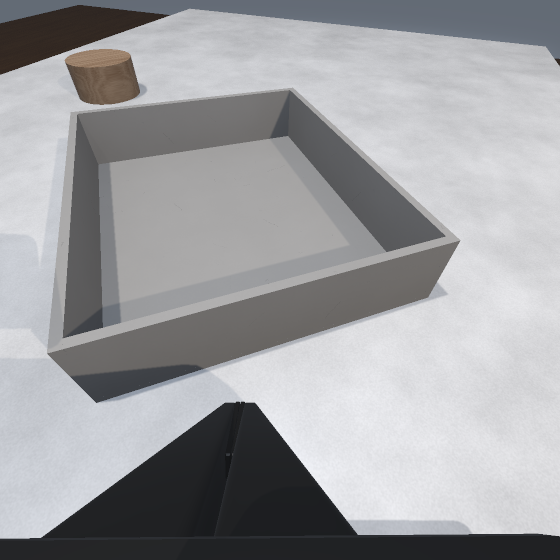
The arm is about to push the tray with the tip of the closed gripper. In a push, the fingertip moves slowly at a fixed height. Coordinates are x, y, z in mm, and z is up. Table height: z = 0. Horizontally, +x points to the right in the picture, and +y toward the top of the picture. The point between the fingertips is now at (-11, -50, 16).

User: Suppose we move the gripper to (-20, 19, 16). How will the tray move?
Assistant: It slides along with almost no turn.

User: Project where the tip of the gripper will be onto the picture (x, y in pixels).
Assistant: (231, 260)

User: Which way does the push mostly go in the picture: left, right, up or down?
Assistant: up
